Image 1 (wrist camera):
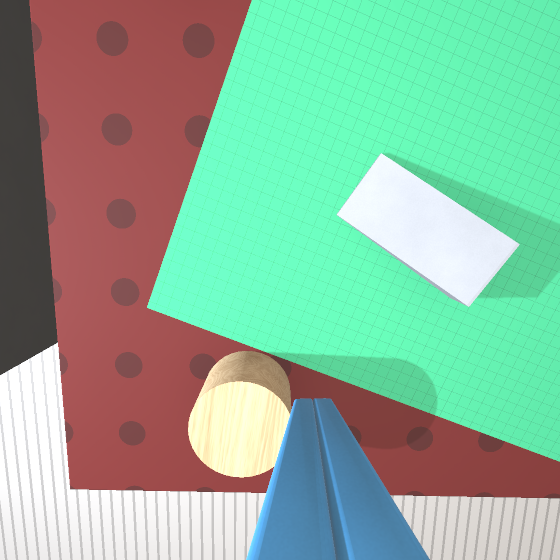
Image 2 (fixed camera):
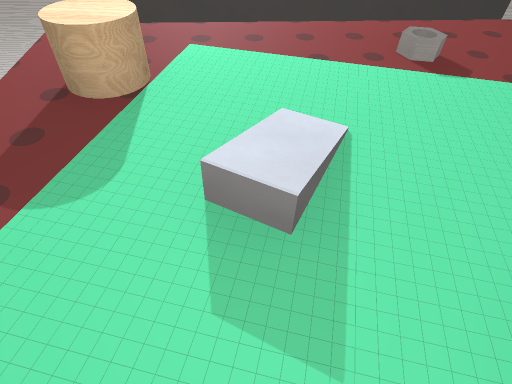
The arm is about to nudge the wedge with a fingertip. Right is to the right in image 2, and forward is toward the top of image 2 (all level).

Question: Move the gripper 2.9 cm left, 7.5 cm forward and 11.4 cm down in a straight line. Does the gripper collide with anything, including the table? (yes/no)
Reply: no
